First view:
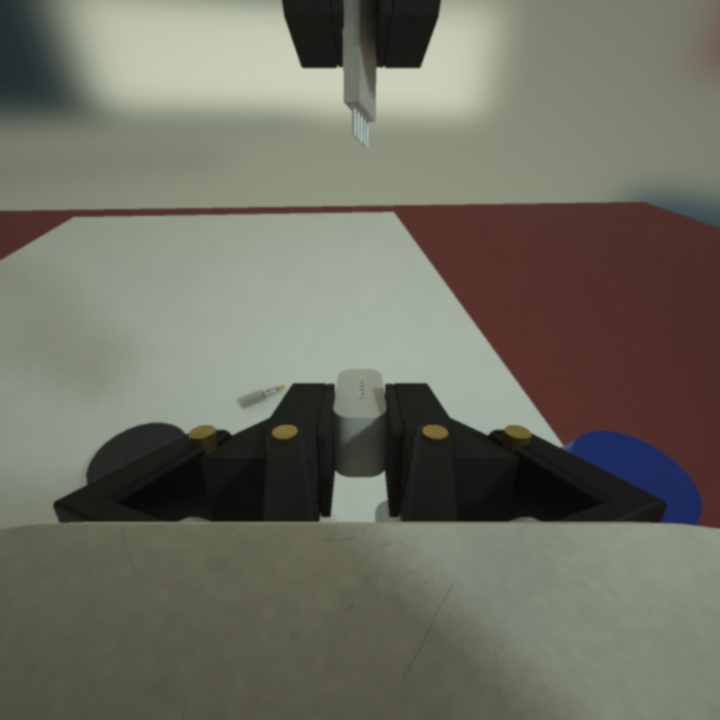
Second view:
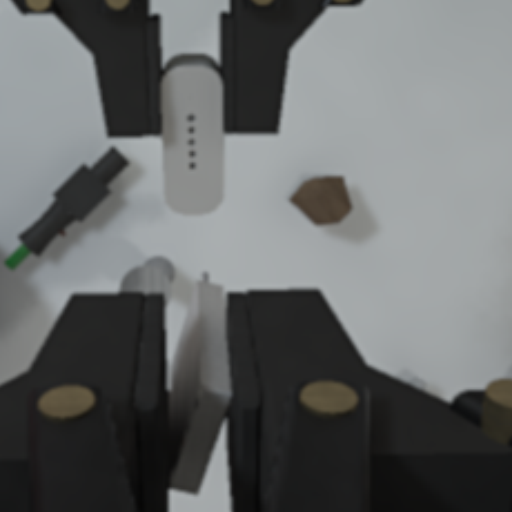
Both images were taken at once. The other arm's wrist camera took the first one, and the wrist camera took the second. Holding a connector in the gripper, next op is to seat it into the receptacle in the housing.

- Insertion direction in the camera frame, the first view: [0.00, 0.95, 0.32]
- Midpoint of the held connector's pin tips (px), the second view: [195, 306]
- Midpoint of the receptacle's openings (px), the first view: [360, 389]
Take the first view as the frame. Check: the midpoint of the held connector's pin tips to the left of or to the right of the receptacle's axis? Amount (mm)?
0 mm
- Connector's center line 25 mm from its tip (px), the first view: [360, 7]
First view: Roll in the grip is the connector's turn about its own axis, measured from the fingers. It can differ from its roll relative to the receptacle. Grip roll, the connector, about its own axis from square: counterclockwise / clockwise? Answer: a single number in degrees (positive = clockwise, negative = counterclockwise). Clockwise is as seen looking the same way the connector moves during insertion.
17
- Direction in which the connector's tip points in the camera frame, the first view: [0.00, 0.95, 0.31]
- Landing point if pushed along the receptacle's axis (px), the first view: [360, 378]
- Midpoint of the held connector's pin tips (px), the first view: [360, 142]
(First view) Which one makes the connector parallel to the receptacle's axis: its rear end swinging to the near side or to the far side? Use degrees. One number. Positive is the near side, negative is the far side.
0
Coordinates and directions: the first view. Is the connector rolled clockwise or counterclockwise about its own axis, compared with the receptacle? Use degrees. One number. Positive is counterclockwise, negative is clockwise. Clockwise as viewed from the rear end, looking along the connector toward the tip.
-17
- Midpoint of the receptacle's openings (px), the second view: [191, 142]
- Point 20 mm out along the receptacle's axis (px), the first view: [360, 314]
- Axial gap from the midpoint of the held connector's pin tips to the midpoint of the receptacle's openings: 59 mm
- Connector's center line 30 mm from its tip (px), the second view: [199, 434]
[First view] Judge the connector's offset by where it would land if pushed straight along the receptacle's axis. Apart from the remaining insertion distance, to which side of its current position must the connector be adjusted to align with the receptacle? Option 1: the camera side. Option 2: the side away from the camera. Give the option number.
1
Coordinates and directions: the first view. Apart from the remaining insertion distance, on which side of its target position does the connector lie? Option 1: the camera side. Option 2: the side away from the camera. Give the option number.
2
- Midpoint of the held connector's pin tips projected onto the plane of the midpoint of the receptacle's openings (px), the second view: [192, 179]
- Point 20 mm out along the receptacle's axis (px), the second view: [192, 171]
